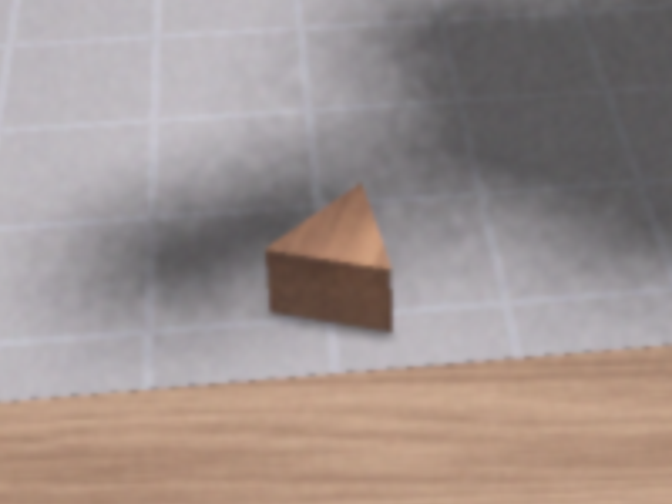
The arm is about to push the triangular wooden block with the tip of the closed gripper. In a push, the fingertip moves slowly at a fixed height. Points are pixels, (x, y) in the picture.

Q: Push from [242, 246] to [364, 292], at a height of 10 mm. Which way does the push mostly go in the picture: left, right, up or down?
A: right

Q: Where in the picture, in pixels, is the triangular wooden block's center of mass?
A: [341, 264]

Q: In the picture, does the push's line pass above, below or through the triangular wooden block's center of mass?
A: Below it

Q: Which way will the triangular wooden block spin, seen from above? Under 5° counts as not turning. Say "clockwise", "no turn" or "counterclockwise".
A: counterclockwise
